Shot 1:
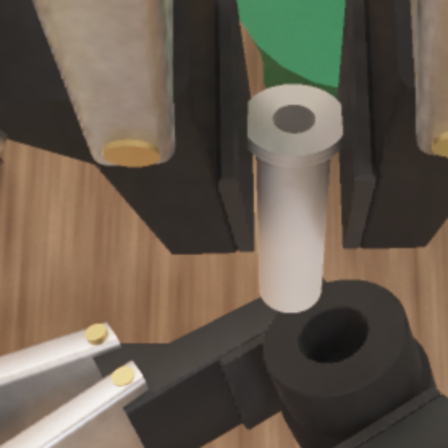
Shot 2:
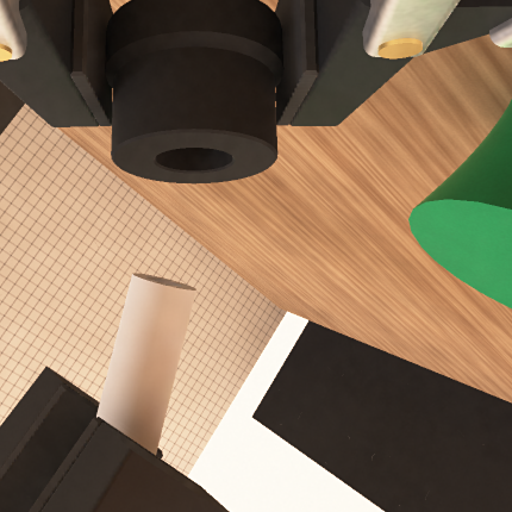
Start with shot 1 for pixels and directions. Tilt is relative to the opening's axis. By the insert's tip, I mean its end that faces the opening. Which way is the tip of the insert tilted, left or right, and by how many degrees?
Left, 15.4 degrees
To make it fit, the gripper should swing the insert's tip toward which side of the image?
Right
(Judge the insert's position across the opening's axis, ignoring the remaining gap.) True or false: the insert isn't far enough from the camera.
True
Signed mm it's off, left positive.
3.5 mm
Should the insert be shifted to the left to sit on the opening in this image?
No
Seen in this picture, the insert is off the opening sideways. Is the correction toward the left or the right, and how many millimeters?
Toward the right, 3.5 mm
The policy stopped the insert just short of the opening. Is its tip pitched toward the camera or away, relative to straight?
Its tip is pitched away from the camera.
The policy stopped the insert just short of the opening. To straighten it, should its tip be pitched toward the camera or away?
Its tip should be pitched toward the camera.
